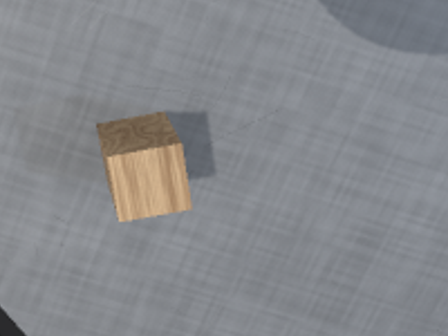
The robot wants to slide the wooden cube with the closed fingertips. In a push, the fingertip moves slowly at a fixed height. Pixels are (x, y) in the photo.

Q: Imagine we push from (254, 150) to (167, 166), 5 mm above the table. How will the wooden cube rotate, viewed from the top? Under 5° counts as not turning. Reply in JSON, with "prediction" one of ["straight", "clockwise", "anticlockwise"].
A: {"prediction": "clockwise"}

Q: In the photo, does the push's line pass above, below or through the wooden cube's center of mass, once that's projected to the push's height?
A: Below it

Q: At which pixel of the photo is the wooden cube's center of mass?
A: (142, 165)
